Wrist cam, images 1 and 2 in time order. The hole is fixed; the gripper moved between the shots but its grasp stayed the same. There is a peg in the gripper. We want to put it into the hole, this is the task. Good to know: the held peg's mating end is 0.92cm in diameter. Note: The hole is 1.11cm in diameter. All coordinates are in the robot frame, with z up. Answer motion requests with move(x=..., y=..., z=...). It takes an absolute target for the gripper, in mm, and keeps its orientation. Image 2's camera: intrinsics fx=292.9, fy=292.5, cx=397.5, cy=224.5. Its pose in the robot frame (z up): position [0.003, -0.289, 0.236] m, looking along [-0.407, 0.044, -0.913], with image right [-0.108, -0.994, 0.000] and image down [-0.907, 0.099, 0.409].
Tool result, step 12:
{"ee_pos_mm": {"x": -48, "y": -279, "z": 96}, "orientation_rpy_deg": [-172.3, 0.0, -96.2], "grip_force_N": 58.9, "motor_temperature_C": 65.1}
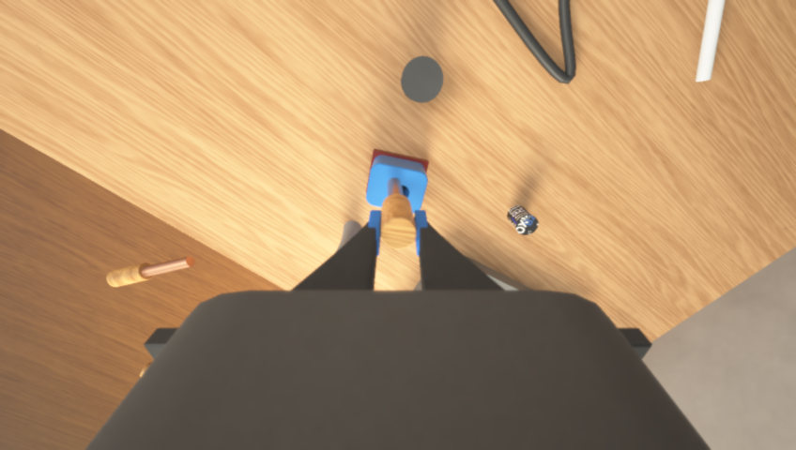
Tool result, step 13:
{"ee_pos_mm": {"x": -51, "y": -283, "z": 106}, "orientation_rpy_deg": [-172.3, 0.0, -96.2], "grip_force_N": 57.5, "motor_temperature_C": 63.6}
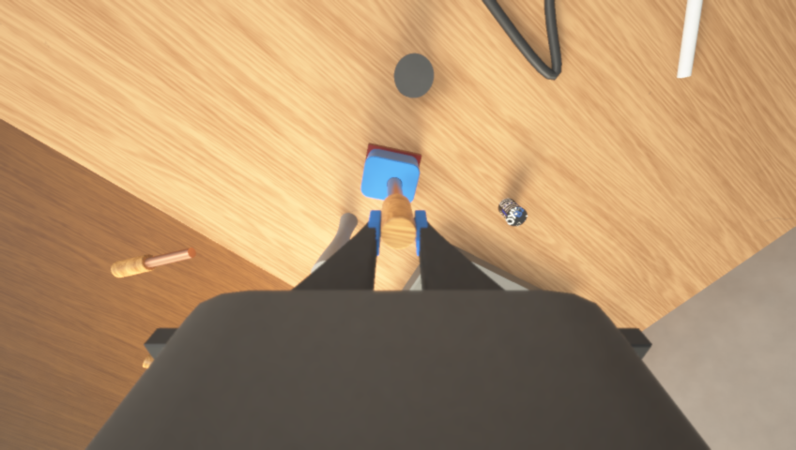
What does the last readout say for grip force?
57.5 N

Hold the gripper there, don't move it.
move(x=-51, y=-283, z=106)
